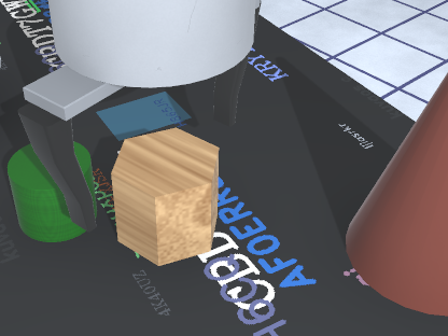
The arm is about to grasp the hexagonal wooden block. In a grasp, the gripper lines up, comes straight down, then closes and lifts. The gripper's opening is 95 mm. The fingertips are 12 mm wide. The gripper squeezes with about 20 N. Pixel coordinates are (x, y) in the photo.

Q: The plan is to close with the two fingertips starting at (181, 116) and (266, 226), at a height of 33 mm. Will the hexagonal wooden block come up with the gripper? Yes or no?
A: No
